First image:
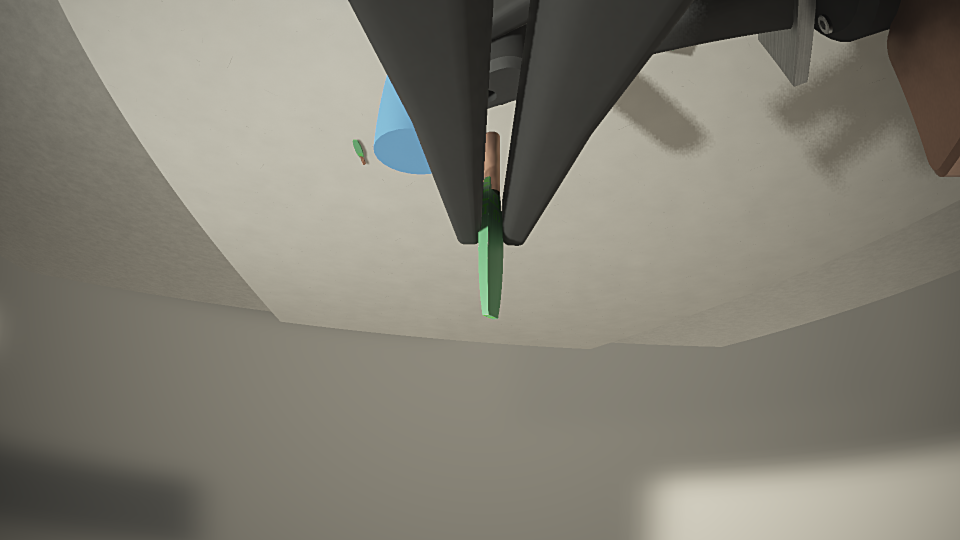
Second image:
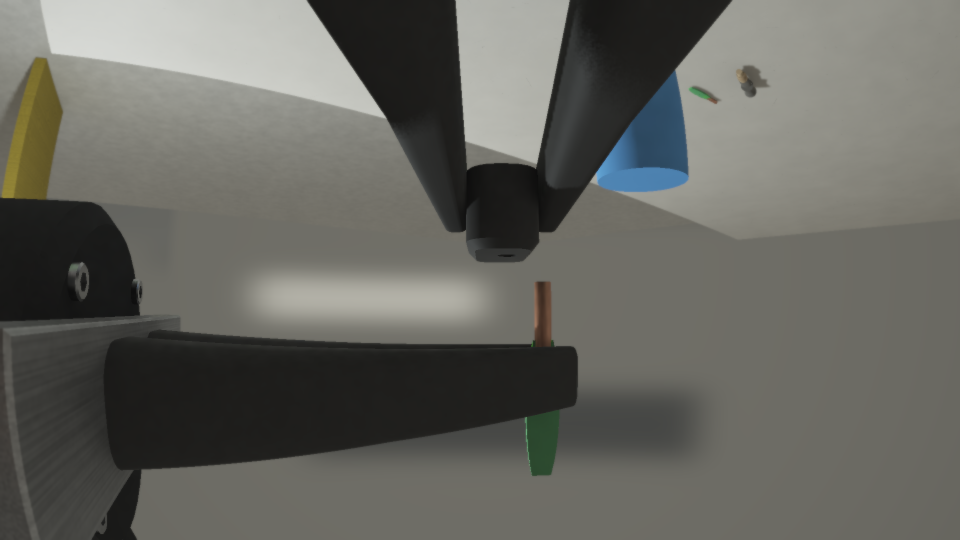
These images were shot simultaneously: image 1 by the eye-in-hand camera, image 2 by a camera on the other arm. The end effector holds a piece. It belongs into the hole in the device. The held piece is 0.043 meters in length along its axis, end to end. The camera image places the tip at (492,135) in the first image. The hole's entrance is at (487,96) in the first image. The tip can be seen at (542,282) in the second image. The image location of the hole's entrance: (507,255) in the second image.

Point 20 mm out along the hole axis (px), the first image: (486,170)
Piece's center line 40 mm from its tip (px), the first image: (490,302)
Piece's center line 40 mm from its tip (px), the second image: (541,462)
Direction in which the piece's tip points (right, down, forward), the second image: [0.00, -0.99, 0.11]
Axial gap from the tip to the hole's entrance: 5.4 mm
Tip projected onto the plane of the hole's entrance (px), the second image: (542,257)
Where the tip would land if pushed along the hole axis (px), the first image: (492,117)
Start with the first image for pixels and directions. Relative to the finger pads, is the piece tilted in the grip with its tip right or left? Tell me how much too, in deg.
0.0°
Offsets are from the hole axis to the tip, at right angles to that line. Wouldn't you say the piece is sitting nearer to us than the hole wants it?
No
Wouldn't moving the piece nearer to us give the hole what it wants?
Yes
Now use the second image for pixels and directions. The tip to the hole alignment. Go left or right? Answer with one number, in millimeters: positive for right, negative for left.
-7.4
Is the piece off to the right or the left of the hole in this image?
The right
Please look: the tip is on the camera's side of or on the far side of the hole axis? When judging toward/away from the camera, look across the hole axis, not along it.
Far side
